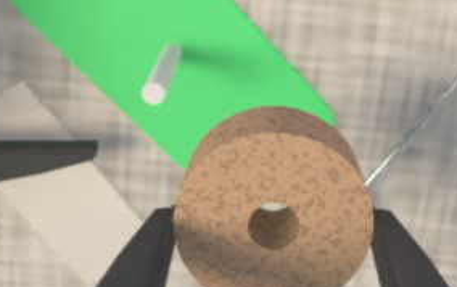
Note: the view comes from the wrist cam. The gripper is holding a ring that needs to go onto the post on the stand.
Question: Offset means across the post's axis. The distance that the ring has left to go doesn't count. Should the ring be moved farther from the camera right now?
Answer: No
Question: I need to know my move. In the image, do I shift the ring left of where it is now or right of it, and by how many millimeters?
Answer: Left of it, 36 mm
